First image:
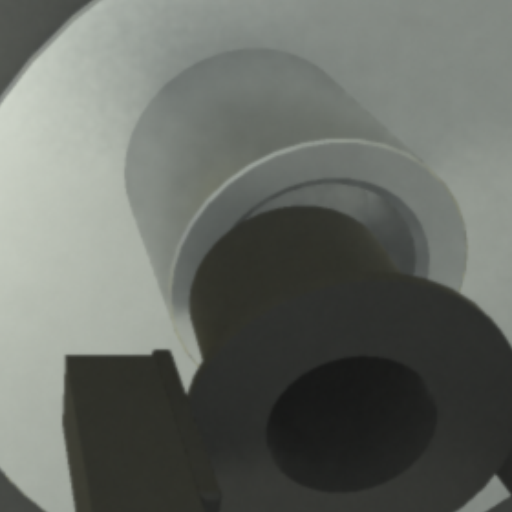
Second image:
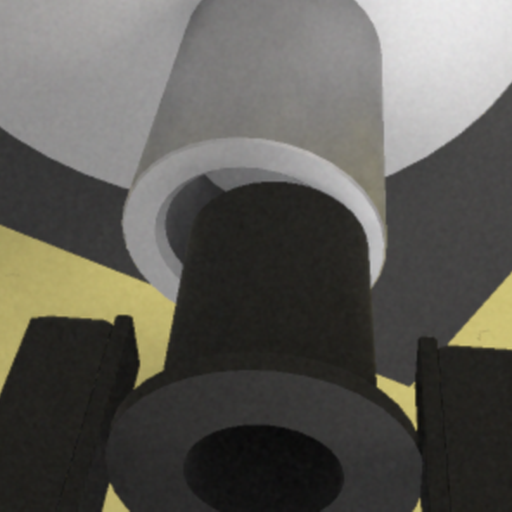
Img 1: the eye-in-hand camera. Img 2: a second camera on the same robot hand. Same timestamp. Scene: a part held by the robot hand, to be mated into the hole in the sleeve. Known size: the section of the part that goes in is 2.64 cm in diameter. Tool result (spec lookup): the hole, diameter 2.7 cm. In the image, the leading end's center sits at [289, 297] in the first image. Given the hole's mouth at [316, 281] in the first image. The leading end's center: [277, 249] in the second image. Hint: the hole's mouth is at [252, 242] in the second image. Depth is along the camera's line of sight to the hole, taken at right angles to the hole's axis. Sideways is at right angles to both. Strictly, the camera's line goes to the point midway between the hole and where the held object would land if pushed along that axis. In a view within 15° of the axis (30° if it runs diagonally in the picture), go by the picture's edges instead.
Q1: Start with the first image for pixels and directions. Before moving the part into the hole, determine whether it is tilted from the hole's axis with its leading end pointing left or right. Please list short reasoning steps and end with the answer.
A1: Leading end at [289, 297]
30 mm back along its center line: [349, 424]
If it were straight, that would be at [362, 423]
The difference has a component of 12.1 px left
At about 9.57 px/mm, that's 12.1 / 9.57 = 1.3 mm
Its back end leans asin(1.3 / 30) = 2° that way, so its leading end points right
So: Right
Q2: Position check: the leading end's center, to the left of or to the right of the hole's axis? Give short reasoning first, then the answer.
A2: Leading end at [289, 297], hole at [316, 281]
Gap along the axis ≈ 2.1 mm
Pushed straight in, it lands at [285, 290]
Its miss has a component of 31.5 px left
Scale that way ≈ 7.76 px/mm
Offset = 31.5 / 7.76 = 4.1 mm
So: Left
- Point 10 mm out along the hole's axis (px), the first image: [339, 317]
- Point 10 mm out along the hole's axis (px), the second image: [242, 301]
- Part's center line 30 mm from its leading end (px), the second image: [263, 470]
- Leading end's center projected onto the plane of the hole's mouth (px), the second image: [279, 238]
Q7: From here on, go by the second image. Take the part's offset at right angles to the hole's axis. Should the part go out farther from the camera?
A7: Yes
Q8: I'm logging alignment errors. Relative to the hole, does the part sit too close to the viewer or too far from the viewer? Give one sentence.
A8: It sits too close to the viewer.
